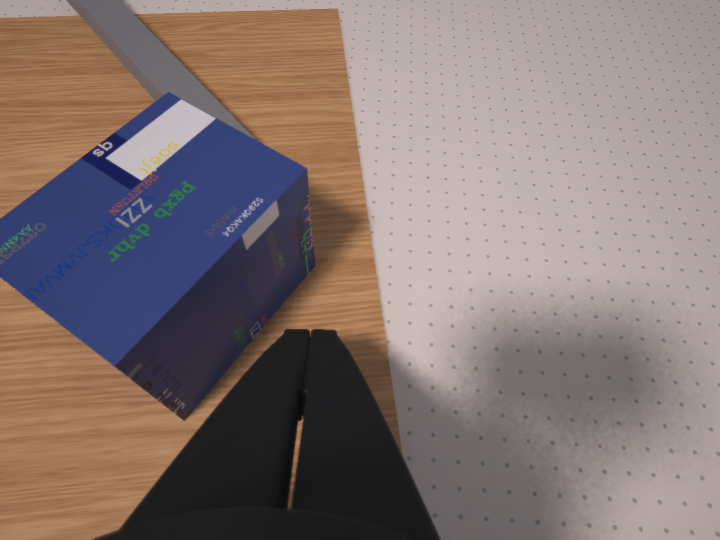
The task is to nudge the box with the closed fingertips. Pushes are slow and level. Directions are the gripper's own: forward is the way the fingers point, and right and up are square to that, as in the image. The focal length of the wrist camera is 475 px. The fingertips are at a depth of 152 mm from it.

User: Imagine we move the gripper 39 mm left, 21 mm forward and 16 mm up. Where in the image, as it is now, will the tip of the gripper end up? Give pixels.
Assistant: (201, 269)

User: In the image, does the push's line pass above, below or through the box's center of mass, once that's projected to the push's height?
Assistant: Through it

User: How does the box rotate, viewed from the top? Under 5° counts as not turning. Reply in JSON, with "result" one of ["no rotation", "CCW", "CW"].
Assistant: {"result": "no rotation"}

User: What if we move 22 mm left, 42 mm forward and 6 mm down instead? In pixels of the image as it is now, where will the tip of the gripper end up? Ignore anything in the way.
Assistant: (263, 299)

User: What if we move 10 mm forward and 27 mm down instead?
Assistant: (313, 393)

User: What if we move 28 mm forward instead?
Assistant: (315, 302)
